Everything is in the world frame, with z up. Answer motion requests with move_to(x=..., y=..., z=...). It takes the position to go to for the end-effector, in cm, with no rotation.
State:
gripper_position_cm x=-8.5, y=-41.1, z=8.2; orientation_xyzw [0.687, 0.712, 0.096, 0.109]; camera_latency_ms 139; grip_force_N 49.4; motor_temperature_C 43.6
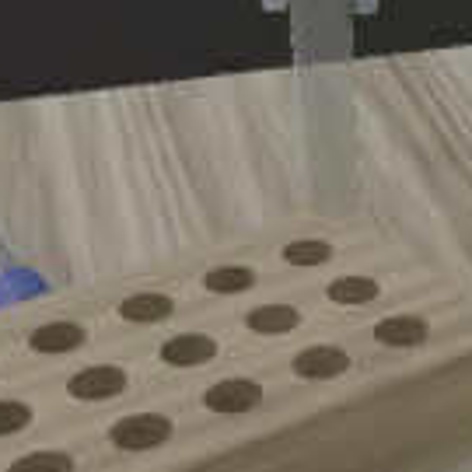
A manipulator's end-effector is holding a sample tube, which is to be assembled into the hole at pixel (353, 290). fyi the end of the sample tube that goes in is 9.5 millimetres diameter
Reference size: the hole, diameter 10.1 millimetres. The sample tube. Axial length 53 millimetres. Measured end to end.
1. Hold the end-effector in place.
move_to(x=-8.5, y=-41.1, z=8.2)
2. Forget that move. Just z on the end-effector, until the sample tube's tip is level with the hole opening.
move_to(x=-8.5, y=-41.1, z=5.9)
